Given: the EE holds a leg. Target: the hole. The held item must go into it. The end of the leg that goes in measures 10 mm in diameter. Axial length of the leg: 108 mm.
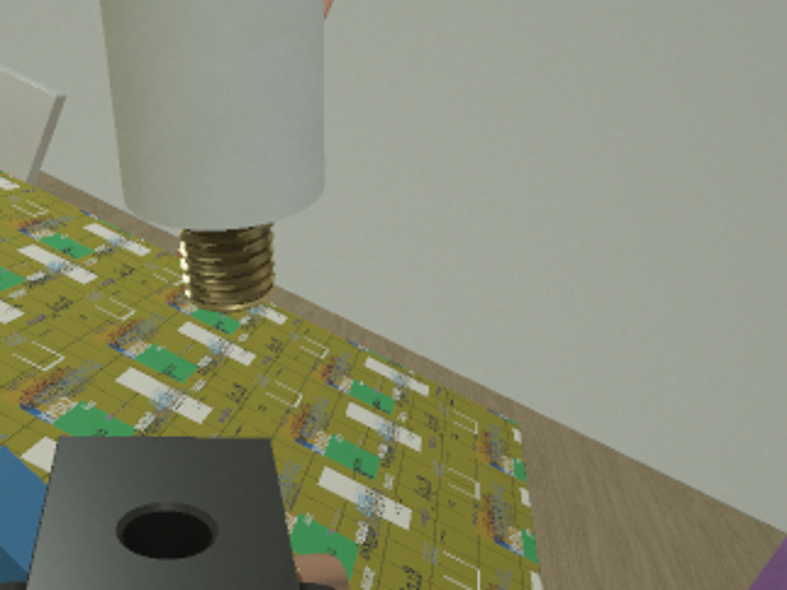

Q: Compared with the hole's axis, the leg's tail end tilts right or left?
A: left

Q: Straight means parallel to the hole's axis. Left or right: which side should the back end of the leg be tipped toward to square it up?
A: Right

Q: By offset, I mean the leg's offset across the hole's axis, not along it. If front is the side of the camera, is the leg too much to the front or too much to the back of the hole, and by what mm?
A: Too much to the back, 2.3 mm.

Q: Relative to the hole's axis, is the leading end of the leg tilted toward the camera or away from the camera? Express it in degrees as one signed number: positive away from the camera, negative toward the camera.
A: 8.3

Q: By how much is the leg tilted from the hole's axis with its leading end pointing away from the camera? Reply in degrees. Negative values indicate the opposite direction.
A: 8.3

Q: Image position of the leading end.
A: (230, 292)

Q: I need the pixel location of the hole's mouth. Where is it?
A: (167, 529)

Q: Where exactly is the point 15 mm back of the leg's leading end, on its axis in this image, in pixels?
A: (221, 159)

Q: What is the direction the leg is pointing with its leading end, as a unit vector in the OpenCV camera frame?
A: [0.08, 0.85, 0.52]

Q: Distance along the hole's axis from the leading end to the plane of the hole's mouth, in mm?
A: 28.8 mm

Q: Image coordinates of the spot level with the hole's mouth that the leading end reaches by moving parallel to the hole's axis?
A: (221, 520)

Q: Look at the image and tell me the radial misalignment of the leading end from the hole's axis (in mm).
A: 6.8 mm
